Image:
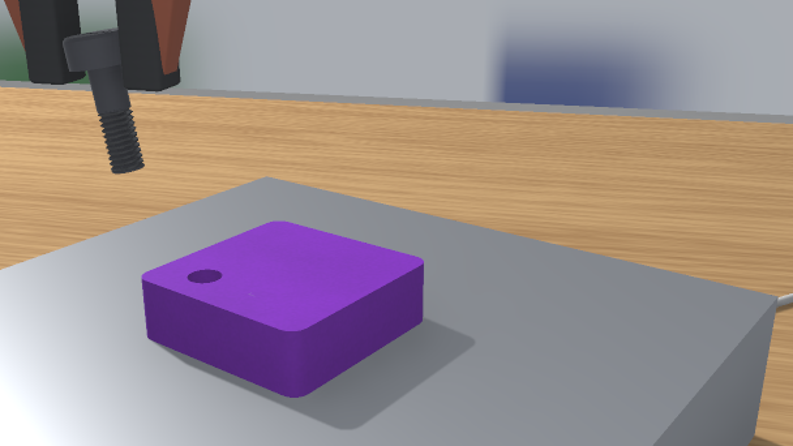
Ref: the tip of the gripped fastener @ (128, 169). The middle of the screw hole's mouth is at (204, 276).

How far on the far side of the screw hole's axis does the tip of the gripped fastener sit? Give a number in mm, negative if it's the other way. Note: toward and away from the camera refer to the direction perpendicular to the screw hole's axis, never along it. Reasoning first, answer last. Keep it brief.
Tip at (128, 169), screw hole at (204, 276)
Gap along the axis ≈ 31.5 mm
Pushed straight in, it lands at (144, 331)
Its miss has a component of 49.6 px nearer to the camera
Scale that way ≈ 2.07 px/mm
Offset = 49.6 / 2.07 = 24.0 mm
Answer: -24.0
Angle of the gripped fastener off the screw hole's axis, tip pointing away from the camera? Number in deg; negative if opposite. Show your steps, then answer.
Tip at (128, 169)
20 mm back along its center line: (101, 54)
If it were straight, that would be at (116, 53)
The difference has a component of 1.5 px further from the camera
At about 1.01 px/mm, that's 1.5 / 1.01 = 1.5 mm
Its back end leans asin(1.5 / 20) = 4° that way, so its tip points nearer to the camera
Answer: -4
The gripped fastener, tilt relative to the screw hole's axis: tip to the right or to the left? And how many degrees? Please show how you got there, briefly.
Tip at (128, 169)
20 mm back along its center line: (101, 54)
If it were straight, that would be at (116, 53)
The difference has a component of 16.2 px to the left
At about 6.15 px/mm, that's 16.2 / 6.15 = 2.6 mm
Its back end leans asin(2.6 / 20) = 7° that way, so its tip points to the right
Answer: 7° right
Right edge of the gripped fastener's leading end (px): (145, 166)
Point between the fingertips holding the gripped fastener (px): (104, 83)
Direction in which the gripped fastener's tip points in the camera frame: [0.16, 0.94, 0.31]
